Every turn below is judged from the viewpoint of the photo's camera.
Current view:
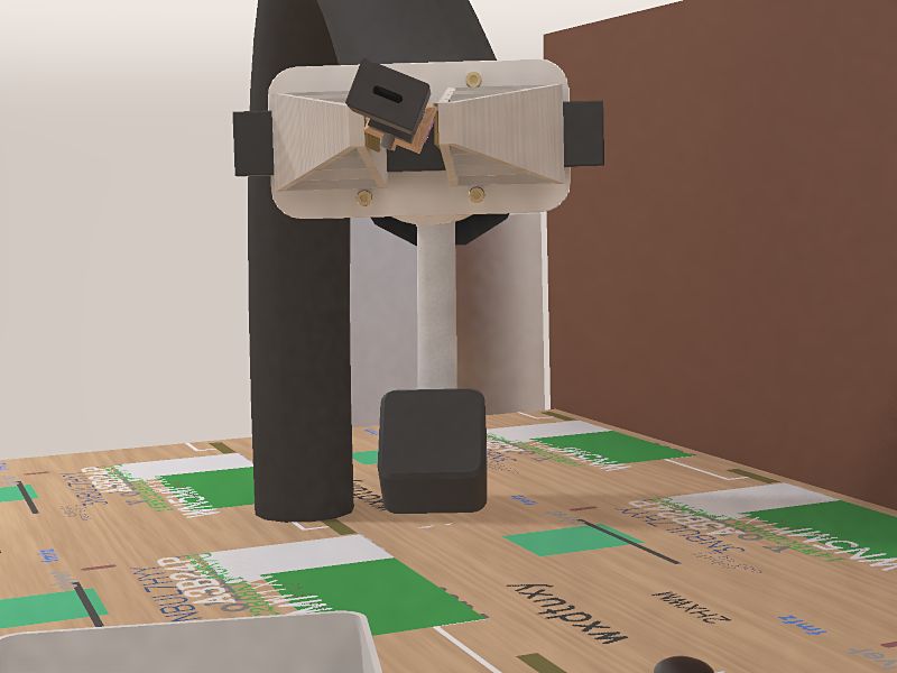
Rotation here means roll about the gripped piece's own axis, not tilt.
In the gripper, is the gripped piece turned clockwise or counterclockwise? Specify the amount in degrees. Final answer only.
clockwise, 23 degrees
